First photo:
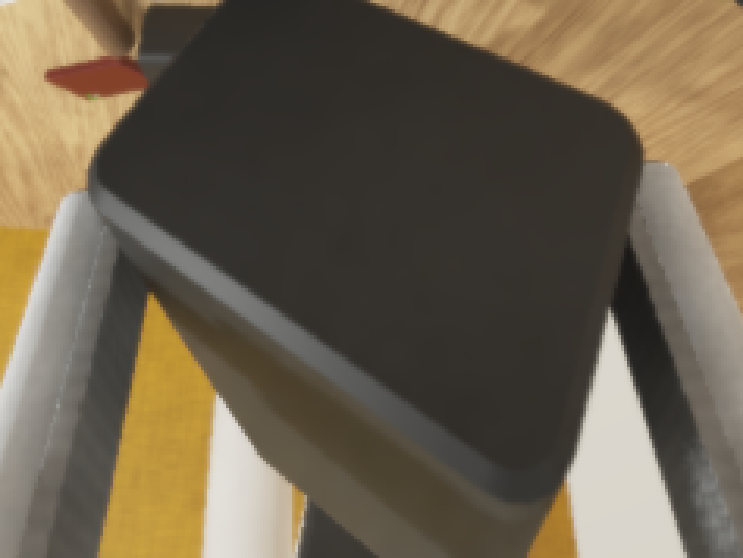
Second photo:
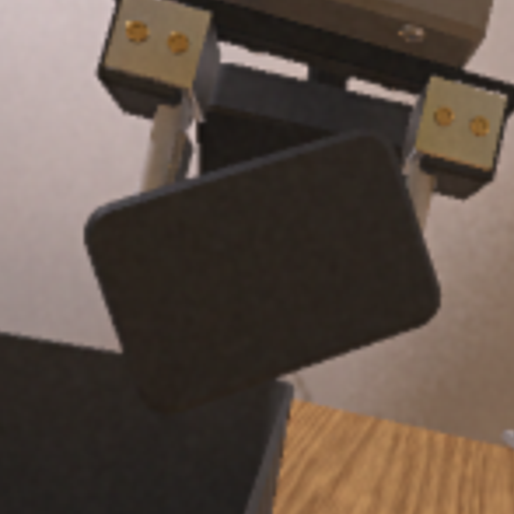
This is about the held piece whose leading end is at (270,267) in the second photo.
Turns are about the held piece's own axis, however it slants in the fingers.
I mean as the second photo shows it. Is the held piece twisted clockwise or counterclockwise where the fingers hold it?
counterclockwise
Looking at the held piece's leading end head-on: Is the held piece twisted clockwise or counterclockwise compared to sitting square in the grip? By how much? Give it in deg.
counterclockwise, 32 degrees
